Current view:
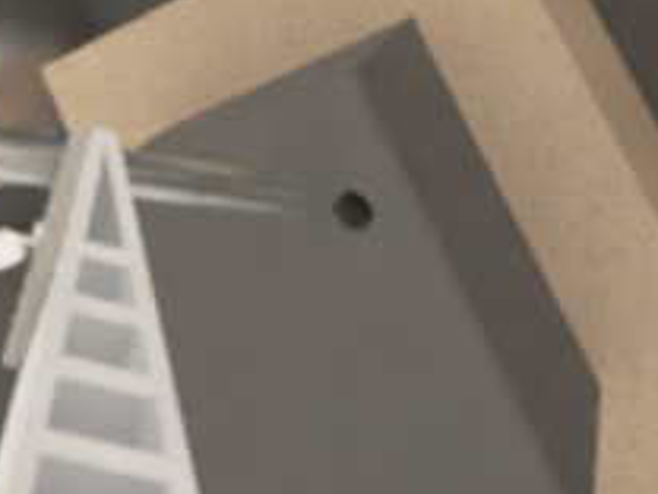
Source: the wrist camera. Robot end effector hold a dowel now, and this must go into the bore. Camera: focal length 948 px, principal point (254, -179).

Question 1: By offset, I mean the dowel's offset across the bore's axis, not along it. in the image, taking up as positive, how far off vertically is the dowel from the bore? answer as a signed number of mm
+2.8 mm
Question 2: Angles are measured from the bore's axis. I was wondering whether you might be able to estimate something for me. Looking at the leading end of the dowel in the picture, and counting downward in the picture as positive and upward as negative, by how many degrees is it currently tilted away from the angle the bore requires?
+21°
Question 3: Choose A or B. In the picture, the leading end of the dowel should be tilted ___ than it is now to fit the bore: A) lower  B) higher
B
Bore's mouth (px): (353, 211)
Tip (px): (294, 198)
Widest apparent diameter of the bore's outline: 41 px
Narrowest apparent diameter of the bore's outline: 35 px
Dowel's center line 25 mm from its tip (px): (167, 178)
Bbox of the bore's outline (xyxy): [334, 192, 372, 231]
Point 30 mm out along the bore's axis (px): (284, 311)
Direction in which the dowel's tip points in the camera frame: [0.69, 0.35, 0.63]
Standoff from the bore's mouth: 4.9 mm
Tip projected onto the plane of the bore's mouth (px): (305, 185)
